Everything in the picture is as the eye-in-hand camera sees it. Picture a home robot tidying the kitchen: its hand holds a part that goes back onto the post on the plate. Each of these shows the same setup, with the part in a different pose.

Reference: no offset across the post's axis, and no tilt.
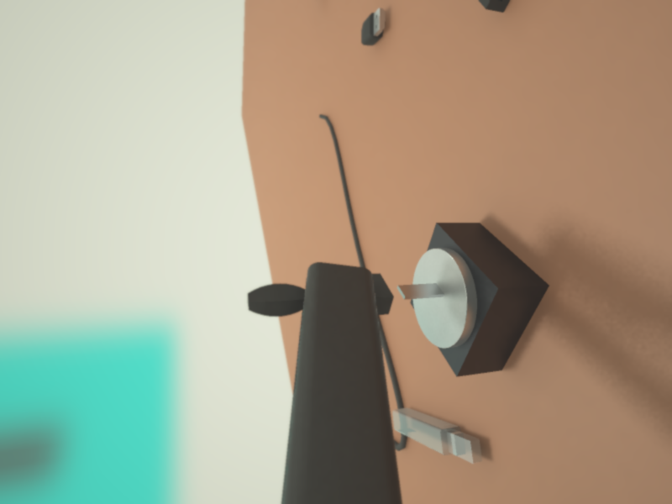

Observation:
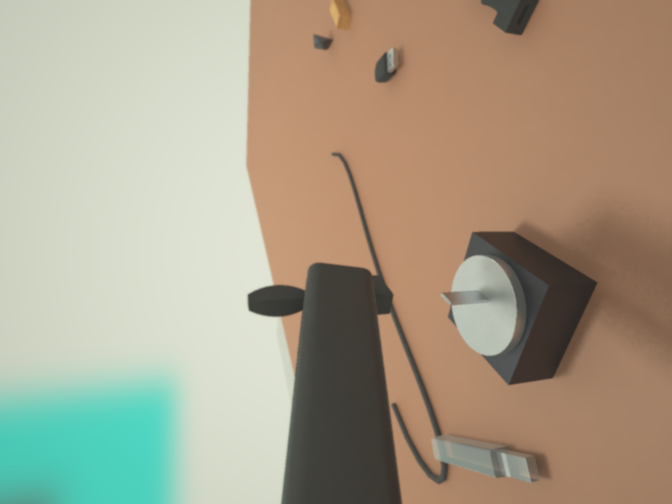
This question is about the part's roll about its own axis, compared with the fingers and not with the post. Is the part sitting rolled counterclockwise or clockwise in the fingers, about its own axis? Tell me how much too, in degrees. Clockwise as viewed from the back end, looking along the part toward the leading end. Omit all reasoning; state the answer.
7 degrees counterclockwise
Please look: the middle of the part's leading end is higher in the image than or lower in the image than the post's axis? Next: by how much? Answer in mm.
3.5 mm higher
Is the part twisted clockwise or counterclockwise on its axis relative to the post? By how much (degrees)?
0 degrees
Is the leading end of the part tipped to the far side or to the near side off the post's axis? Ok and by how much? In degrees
0 degrees
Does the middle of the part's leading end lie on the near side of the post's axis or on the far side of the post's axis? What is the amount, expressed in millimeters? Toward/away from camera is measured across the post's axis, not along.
5.6 mm to the far side
